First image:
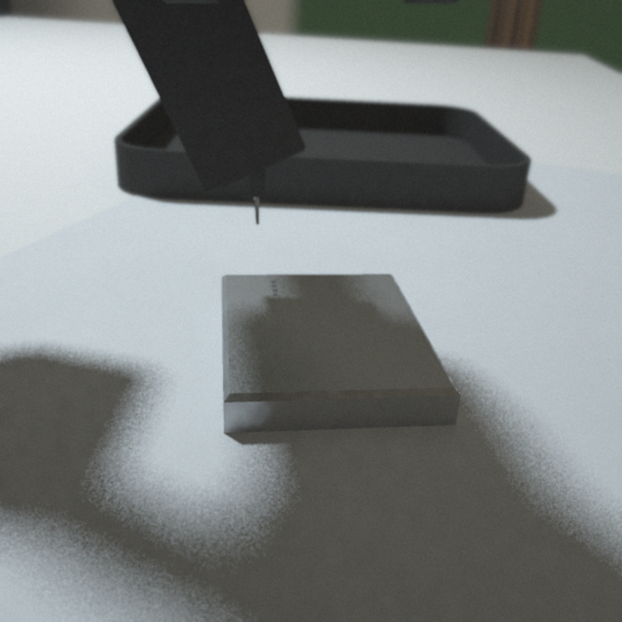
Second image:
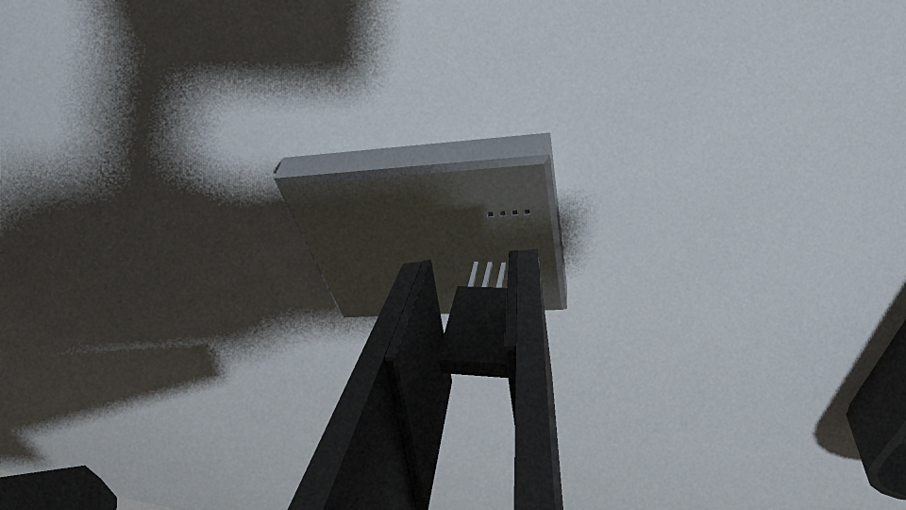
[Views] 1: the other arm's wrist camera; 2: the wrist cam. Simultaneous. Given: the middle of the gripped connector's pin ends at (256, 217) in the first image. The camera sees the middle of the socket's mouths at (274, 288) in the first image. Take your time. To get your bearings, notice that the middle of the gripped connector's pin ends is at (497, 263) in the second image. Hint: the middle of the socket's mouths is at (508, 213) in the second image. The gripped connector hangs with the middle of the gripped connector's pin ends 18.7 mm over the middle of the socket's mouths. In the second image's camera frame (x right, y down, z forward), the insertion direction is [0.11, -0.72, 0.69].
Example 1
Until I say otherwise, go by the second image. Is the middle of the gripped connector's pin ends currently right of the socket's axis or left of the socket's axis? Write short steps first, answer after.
Tip at (497, 263), socket at (508, 213)
Gap along the axis ≈ 18.7 mm
Pushed straight in, it lands at (503, 196)
Its miss has a component of 6.7 px left
Scale that way ≈ 4.93 px/mm
Offset = 6.7 / 4.93 = 1.4 mm
Answer: Left
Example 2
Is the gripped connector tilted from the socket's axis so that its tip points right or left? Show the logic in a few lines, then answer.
Tip at (497, 263)
20 mm back along its center line: (476, 351)
If it were straight, that would be at (488, 354)
The difference has a component of 12.0 px left
At about 6.25 px/mm, that's 12.0 / 6.25 = 1.9 mm
Its tail end leans asin(1.9 / 20) = 5° that way, so its tip points right
Answer: Right
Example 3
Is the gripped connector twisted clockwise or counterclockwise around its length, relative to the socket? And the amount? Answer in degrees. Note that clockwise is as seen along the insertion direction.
Clockwise, 1 degree
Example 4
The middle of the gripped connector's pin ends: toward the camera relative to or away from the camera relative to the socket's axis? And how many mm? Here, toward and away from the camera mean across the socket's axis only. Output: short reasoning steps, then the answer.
The second image: tip at (497, 263), socket at (508, 213)
The first image: tip at (256, 217), socket at (274, 288)
Let g be the gap along the axis, d the offset away from the second image's camera, and s the offset to the right in the second image
s ≈ -1.4 mm
In the second image it looks 9.2 mm out along the axis: 0.67 g + 0.74 d + 0.01 s = 9.2
In the first image it looks 16.6 mm out along the axis: 0.91 g - 0.05 d + 0.42 s = 16.6
Solving: g = 18.6 mm, d = -4.4 mm
Answer: Toward, 4.4 mm
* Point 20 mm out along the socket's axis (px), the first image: (277, 211)
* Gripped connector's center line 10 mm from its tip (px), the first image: (256, 176)
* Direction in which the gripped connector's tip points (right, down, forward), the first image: [-0.03, 0.85, 0.53]
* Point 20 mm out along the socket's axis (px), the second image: (502, 286)
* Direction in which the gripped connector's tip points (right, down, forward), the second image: [0.21, -0.70, 0.69]
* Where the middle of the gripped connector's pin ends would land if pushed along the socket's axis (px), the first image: (255, 288)
